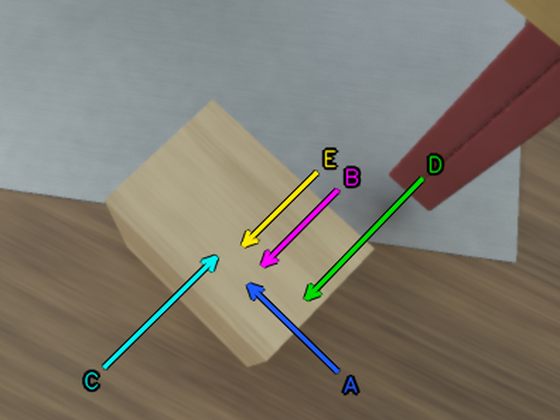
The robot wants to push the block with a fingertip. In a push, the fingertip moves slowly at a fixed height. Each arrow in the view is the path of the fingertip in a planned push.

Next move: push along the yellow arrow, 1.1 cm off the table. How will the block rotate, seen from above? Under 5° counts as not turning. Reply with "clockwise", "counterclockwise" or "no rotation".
no rotation
